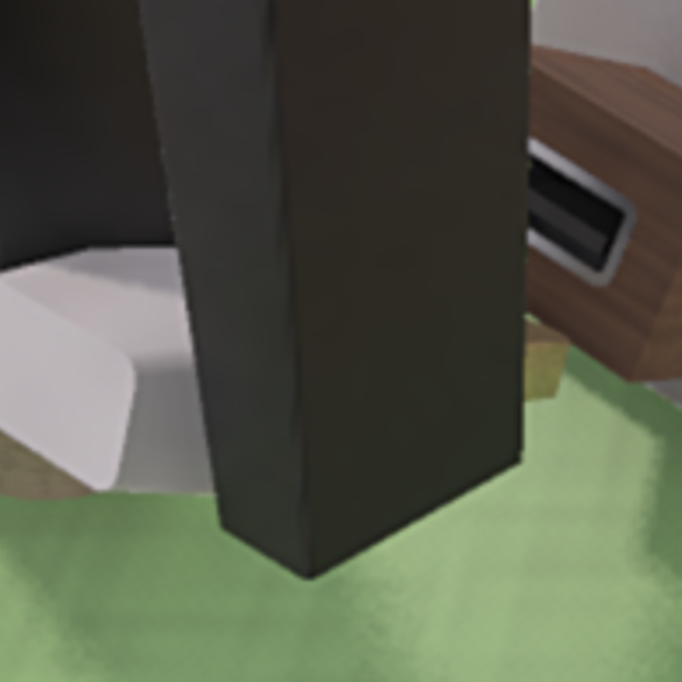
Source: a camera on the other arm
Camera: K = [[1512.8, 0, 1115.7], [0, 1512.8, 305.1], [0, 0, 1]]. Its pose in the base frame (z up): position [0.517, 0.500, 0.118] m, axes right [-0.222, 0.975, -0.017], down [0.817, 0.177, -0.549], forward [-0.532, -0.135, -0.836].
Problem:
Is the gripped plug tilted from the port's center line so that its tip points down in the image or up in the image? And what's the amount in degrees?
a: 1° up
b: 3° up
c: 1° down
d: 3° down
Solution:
b
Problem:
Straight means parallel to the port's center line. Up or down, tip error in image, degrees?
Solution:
Up 3°
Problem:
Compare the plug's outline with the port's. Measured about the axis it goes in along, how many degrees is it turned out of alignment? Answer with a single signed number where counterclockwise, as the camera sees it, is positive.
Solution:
+7 degrees
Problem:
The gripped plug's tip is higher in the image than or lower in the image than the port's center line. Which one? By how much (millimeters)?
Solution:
9.5 mm lower
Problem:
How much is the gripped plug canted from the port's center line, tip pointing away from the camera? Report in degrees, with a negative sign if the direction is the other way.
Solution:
-1
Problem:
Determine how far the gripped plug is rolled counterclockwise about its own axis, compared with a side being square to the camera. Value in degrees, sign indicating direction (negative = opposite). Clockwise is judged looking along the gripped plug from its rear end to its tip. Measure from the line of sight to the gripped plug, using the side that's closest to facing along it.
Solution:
-26
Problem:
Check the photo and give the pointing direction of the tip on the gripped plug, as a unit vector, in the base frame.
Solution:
[-0.62, 0.25, -0.74]
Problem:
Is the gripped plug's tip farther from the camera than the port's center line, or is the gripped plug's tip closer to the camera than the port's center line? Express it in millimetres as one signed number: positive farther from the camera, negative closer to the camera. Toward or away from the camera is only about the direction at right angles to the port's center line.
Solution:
2.3
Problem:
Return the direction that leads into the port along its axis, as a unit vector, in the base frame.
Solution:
[-0.59, 0.24, -0.78]
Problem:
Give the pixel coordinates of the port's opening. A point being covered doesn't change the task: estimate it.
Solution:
[552, 204]
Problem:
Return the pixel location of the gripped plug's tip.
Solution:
[503, 337]
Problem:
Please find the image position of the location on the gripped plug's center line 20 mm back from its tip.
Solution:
[241, 362]
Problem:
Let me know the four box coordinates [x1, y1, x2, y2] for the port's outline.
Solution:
[480, 135, 628, 276]
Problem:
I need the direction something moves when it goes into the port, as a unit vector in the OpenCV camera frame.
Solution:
[0.37, -0.01, 0.93]
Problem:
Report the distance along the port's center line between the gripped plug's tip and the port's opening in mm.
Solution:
2.3 mm
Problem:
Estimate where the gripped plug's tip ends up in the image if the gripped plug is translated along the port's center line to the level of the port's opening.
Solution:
[526, 336]
